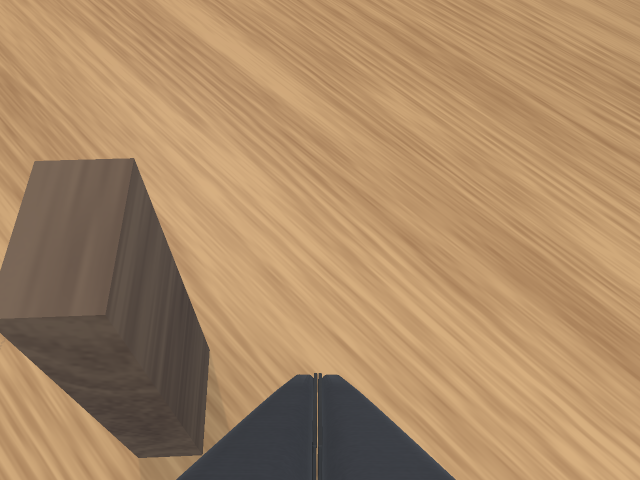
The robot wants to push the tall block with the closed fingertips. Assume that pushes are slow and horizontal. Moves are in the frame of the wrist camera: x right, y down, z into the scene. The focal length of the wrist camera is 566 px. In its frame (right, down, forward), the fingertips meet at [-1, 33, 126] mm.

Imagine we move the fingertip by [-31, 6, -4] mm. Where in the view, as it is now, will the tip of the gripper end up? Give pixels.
[175, 422]

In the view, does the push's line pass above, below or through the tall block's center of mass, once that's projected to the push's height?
Below it

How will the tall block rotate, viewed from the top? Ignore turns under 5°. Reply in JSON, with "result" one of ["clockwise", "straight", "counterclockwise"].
{"result": "clockwise"}

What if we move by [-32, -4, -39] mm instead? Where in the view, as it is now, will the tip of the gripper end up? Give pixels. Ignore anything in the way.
[109, 428]
